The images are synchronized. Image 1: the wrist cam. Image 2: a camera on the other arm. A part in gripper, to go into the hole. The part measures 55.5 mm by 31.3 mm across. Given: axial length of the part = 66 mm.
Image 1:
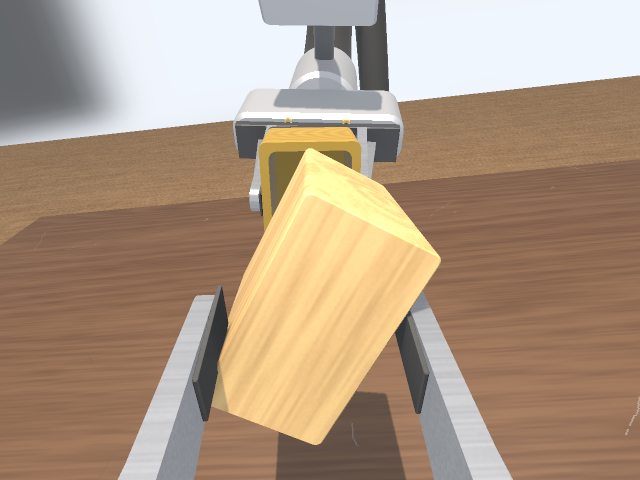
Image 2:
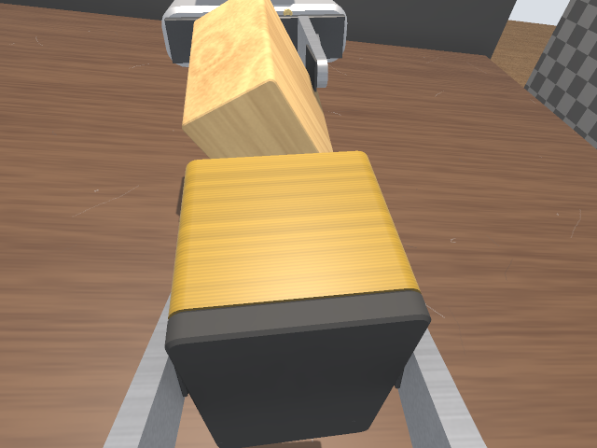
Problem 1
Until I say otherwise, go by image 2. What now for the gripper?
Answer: Tilt the part's rear end 4 degrees away from the camera, pivoting on its leading end. Turn it 28 degrees counterclockwise, as seen from its rear end. Shift the part 5.3 mm away from the camera. Then slide it straight in.

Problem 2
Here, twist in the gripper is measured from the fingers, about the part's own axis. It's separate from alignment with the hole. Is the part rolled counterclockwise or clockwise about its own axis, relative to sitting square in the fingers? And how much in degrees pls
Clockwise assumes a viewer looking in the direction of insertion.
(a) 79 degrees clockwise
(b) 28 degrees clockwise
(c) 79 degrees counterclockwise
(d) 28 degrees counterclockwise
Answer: b

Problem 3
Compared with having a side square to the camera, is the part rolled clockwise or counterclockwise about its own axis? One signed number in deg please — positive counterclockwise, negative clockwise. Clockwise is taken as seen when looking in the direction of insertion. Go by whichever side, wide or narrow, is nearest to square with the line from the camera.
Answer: -25

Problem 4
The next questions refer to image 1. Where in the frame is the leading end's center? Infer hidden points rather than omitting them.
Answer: (311, 234)

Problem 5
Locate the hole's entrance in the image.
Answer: (311, 218)

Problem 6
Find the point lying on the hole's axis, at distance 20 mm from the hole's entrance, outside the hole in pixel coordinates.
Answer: (312, 236)

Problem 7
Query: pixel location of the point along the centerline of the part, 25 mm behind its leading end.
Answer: (312, 261)

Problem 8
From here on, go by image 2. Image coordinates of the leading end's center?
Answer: (272, 165)

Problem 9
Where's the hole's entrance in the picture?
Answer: (280, 247)

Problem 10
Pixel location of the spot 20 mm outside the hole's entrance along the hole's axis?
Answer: (274, 199)

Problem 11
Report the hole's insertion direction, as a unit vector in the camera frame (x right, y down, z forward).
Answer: [0.12, 0.74, -0.67]

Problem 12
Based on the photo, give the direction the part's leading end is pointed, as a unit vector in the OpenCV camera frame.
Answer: [0.11, 0.78, -0.61]

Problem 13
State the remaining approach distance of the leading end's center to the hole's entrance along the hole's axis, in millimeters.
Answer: 30.8 mm

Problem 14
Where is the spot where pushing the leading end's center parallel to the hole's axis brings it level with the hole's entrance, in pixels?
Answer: (280, 235)

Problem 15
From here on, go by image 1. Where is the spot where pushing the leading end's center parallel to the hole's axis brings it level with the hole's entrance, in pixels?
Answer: (310, 206)

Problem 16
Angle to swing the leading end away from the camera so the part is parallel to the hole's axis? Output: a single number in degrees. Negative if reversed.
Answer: -4

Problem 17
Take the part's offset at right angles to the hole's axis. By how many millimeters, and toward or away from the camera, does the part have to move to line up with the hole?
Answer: 5.3 mm away from the camera.

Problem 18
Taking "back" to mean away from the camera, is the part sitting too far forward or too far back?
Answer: too far forward
